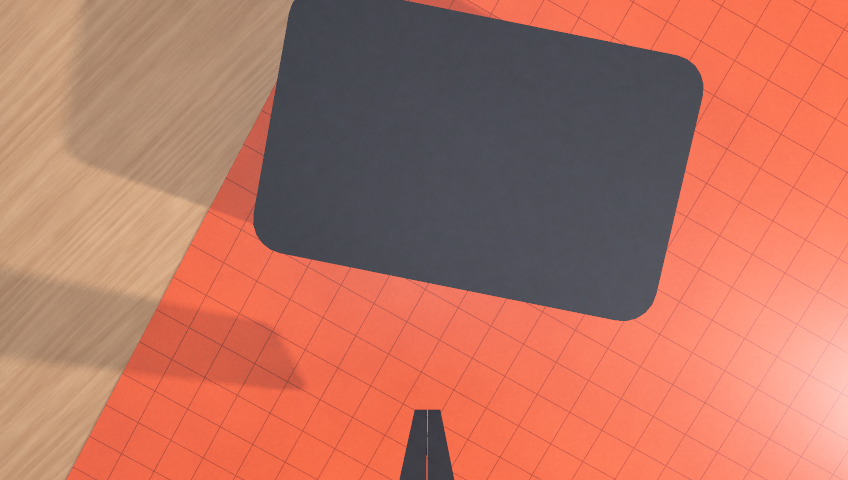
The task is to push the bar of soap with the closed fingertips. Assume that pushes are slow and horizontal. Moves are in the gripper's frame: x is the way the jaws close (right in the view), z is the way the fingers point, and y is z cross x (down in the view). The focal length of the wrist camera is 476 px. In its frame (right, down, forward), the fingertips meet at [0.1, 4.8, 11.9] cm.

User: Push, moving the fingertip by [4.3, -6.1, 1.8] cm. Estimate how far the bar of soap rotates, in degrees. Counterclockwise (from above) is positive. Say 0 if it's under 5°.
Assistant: 36
